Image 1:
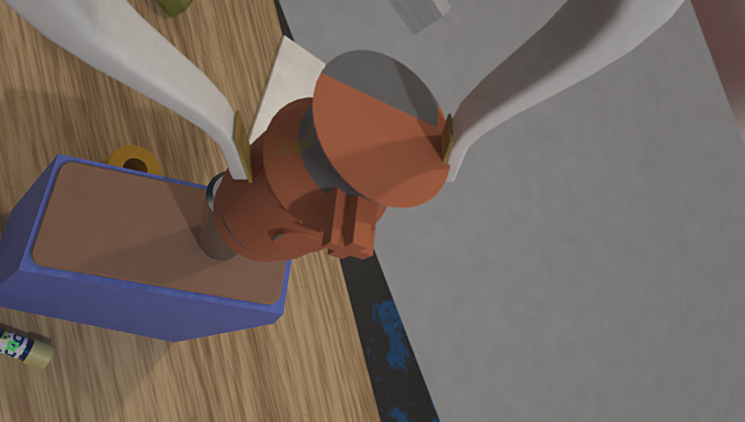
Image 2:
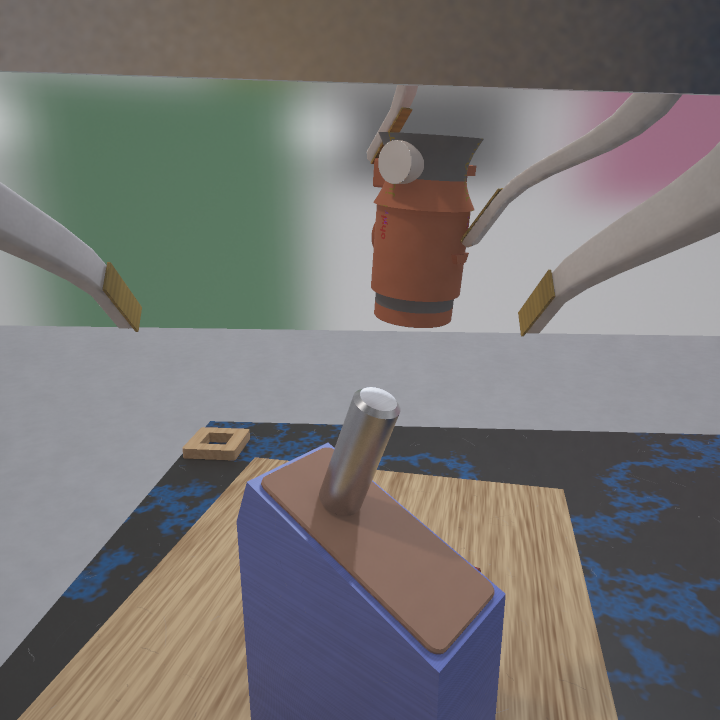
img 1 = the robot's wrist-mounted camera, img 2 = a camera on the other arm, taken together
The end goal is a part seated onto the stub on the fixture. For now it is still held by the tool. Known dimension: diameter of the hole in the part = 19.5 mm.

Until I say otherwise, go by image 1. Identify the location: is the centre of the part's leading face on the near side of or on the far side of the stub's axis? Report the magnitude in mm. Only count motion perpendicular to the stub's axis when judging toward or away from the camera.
14.5 mm to the near side
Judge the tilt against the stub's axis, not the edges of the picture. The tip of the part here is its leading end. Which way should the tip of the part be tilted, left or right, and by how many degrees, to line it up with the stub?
Right, 16 degrees
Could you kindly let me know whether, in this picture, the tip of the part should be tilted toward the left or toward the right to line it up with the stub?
The tip should be tilted toward the right.
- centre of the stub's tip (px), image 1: [234, 192]
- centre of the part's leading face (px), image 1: [261, 213]
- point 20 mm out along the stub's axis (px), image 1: [241, 168]
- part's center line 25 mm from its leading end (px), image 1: [302, 184]
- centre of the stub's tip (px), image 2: [378, 398]
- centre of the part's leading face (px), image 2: [412, 316]
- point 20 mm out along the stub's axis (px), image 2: [396, 352]
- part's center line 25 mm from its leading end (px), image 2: [419, 247]
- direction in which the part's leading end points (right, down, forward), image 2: [-0.06, 0.93, 0.36]
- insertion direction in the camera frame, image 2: [-0.29, 0.82, 0.49]
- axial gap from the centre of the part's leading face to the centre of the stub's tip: 27.3 mm
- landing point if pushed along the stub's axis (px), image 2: [389, 377]
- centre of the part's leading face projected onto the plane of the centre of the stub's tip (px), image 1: [249, 241]
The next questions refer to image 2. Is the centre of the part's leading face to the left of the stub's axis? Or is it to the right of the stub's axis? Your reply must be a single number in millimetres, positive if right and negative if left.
+0.7
